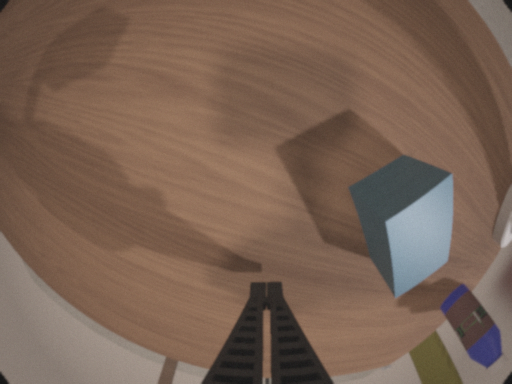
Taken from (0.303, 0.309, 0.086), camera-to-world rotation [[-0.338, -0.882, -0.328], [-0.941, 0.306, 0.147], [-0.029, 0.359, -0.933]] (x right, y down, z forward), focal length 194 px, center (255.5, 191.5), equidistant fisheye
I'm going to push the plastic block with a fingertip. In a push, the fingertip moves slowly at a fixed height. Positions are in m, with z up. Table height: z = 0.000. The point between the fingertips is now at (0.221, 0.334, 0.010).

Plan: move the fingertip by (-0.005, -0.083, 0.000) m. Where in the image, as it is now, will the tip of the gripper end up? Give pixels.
(398, 245)

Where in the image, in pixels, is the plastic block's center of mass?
(405, 227)

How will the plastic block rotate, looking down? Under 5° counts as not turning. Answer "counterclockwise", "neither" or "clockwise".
counterclockwise
